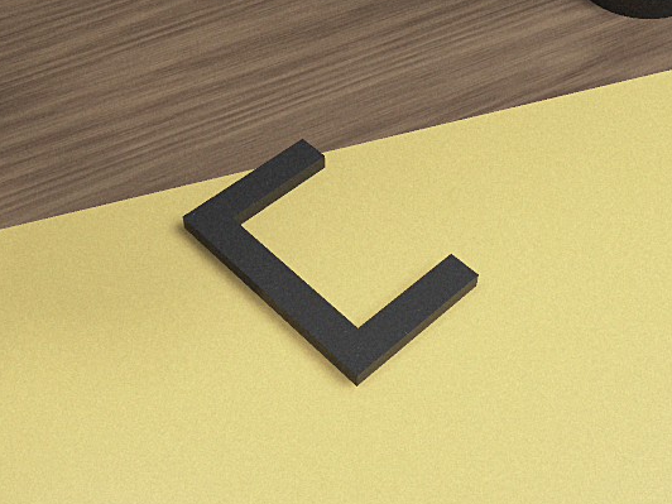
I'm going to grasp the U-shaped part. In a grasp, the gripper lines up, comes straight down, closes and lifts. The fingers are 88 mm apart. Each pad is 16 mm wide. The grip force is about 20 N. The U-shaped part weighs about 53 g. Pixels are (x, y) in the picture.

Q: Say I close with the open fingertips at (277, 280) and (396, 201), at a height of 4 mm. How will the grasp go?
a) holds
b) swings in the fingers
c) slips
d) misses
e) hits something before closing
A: e
